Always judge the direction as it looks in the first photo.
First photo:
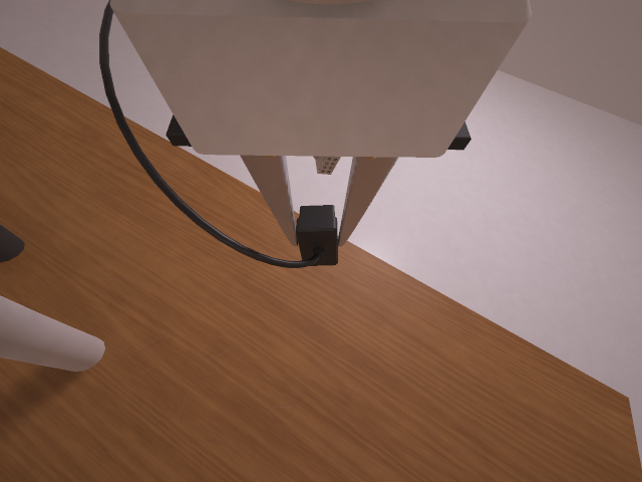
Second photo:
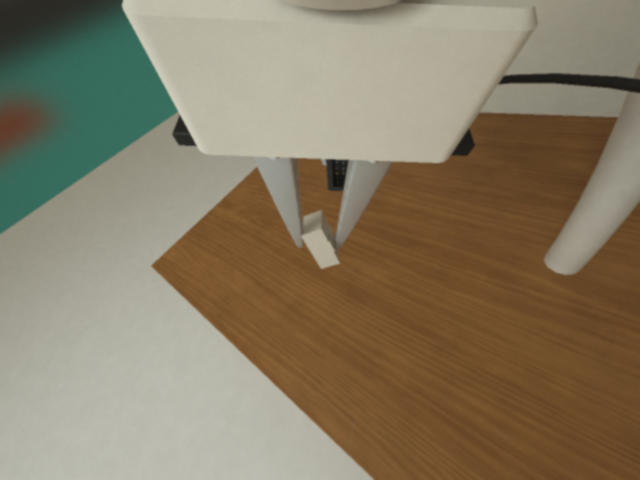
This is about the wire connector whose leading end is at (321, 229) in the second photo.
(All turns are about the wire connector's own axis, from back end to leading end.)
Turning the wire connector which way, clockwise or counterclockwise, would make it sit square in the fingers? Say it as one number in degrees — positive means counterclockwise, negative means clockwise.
25
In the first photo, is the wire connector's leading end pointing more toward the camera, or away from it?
toward
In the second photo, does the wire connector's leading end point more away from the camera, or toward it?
away
